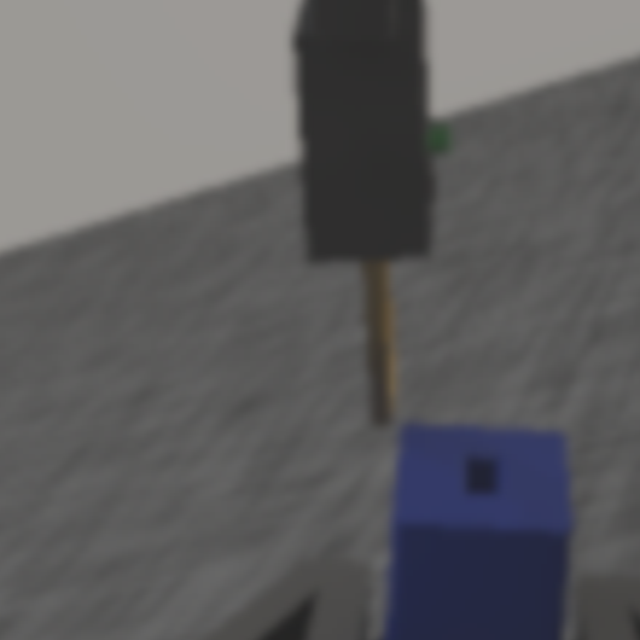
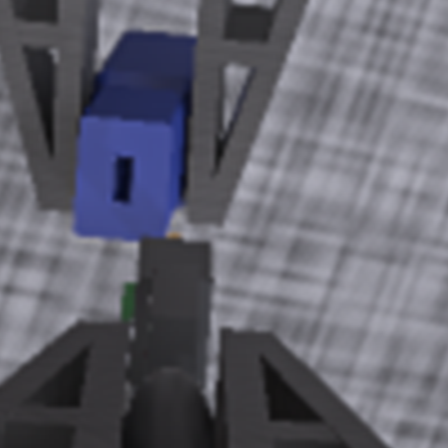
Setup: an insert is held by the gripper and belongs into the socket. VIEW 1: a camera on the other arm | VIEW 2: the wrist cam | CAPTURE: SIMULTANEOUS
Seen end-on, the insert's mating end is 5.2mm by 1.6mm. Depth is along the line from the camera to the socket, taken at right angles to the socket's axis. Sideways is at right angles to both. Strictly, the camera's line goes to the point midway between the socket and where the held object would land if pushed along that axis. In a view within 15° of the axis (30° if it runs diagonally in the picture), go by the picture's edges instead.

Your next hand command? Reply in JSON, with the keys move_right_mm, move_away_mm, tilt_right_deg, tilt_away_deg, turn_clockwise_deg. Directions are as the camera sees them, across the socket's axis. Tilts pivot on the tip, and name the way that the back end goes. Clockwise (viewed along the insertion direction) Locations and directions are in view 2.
{"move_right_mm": -9.3, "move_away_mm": -6.2, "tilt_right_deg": -4, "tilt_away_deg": 7, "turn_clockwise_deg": 0}

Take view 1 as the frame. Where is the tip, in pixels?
(384, 410)

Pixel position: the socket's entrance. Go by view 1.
(482, 474)

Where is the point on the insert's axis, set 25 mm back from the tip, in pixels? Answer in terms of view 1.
(365, 82)

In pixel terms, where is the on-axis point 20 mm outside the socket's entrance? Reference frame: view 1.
(500, 190)

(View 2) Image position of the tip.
(173, 253)

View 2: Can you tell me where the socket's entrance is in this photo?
(122, 180)

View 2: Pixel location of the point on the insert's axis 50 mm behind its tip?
(168, 397)

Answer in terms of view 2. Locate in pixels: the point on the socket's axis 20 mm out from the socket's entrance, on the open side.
(96, 237)

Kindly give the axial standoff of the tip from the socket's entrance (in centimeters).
0.0 cm

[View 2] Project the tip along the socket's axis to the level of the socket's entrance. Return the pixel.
(173, 252)

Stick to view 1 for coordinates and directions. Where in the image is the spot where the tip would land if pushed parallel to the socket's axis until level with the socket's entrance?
(383, 416)

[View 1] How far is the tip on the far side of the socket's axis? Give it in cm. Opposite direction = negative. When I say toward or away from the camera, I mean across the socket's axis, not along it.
0.9

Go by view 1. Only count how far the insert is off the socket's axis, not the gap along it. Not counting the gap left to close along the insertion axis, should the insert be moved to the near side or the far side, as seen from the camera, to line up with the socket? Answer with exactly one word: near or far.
near

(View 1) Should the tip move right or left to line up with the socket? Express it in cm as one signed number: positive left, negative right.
-0.7
